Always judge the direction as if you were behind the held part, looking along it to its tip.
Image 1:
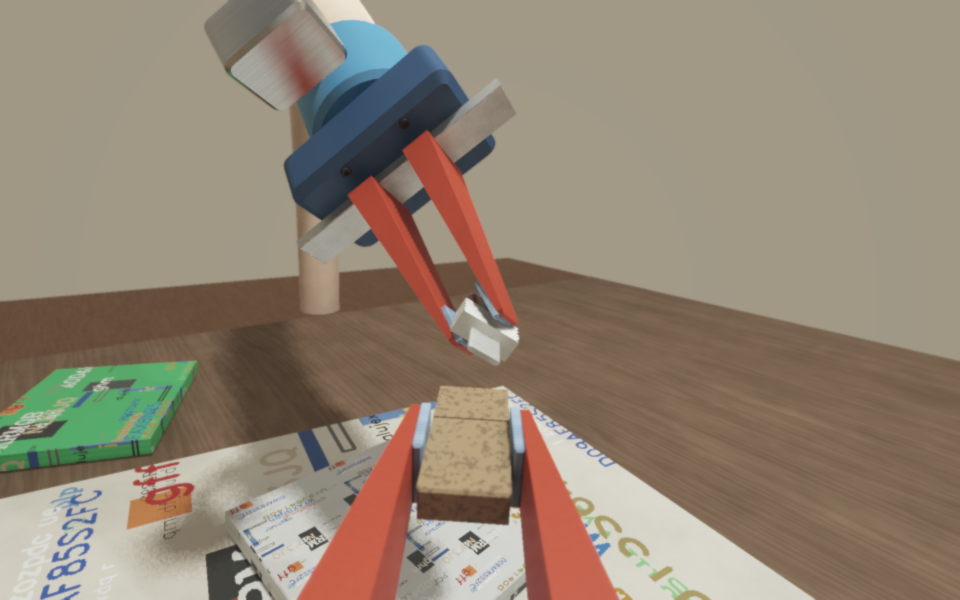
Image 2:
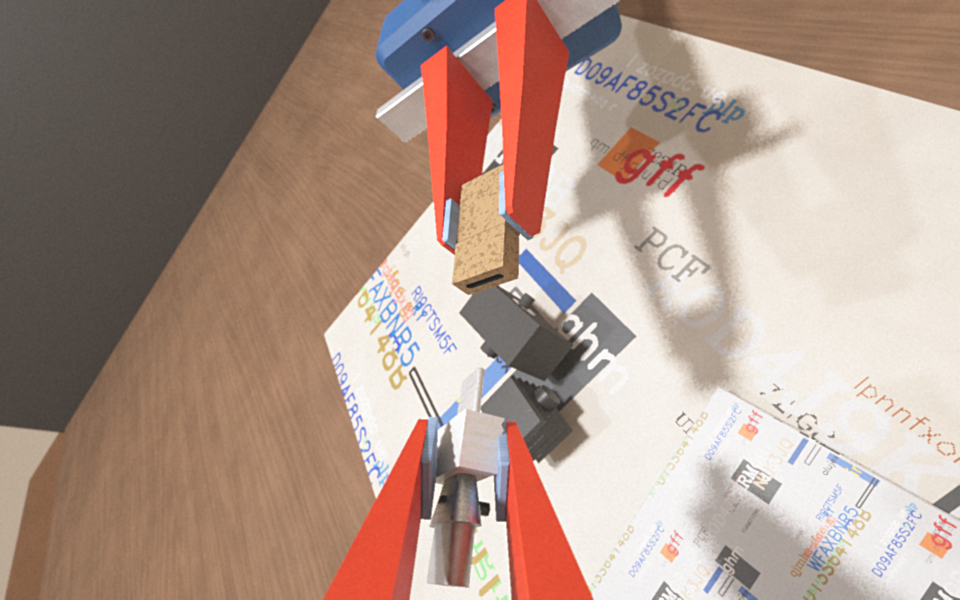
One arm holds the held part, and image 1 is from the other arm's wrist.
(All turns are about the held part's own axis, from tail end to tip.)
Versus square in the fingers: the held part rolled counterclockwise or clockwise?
Clockwise
